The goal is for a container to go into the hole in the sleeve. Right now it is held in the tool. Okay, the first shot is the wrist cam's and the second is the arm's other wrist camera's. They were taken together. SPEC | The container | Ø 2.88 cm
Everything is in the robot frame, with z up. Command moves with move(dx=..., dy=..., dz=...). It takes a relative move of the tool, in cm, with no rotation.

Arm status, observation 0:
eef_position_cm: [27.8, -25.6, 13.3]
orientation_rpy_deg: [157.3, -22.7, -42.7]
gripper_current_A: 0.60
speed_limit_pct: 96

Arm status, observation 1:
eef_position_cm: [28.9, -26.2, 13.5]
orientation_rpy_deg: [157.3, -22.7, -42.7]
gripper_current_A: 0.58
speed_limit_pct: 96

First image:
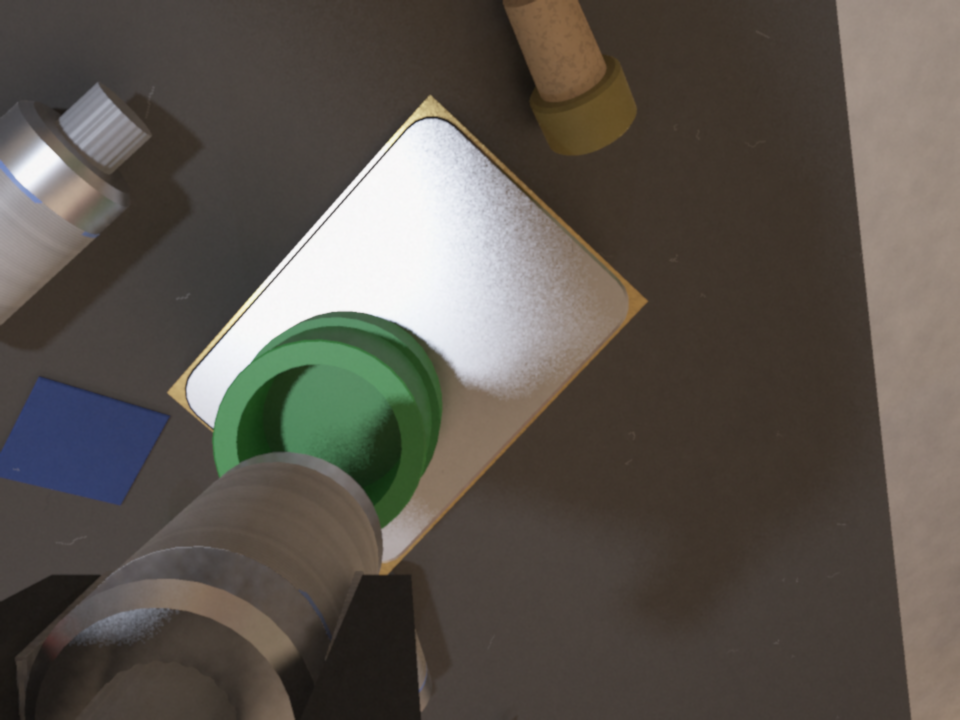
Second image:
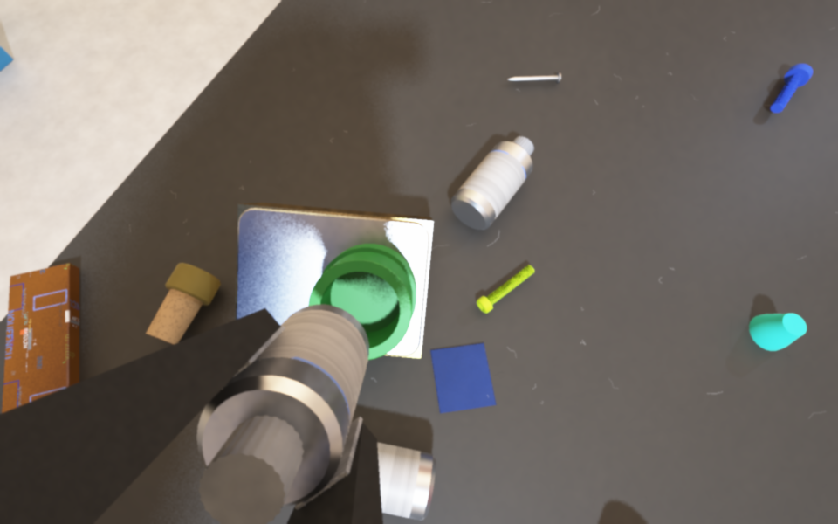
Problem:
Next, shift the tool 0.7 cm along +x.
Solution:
move(dx=0.7, dy=0.0, dz=0.0)
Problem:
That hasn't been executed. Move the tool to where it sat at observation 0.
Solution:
move(dx=-1.1, dy=0.6, dz=-0.2)
